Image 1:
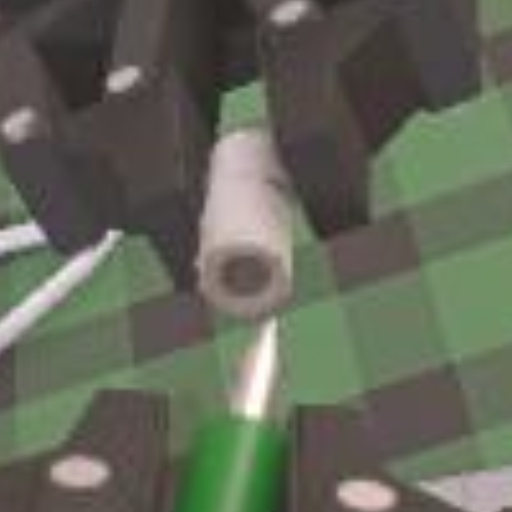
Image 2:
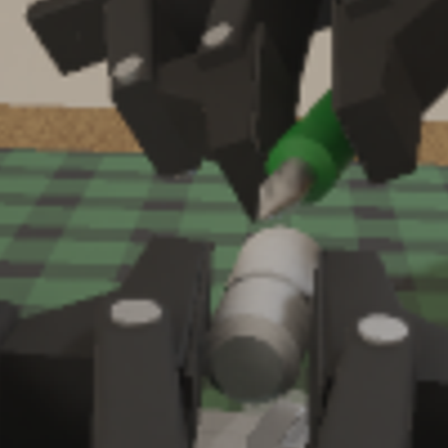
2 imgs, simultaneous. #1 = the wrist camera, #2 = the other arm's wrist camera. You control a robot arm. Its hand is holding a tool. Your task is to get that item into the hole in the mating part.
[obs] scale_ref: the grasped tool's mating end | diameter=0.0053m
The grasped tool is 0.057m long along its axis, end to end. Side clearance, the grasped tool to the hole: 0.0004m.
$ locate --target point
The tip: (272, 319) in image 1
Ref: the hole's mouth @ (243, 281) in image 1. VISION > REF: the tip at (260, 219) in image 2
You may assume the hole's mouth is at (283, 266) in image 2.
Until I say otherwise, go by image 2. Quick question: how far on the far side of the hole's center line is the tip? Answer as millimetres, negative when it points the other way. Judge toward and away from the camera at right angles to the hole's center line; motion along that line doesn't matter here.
-0.1

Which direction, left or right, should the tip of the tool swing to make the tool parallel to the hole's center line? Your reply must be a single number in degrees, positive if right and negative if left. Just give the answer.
8

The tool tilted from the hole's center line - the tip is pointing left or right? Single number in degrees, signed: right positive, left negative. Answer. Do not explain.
-8
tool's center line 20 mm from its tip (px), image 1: (238, 462)
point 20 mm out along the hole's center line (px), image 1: (233, 405)
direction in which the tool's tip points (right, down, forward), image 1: [0.17, -0.69, 0.71]
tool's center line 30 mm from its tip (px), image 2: (323, 143)
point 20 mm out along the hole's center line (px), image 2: (305, 201)
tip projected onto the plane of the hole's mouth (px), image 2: (246, 251)
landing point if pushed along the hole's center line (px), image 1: (275, 262)
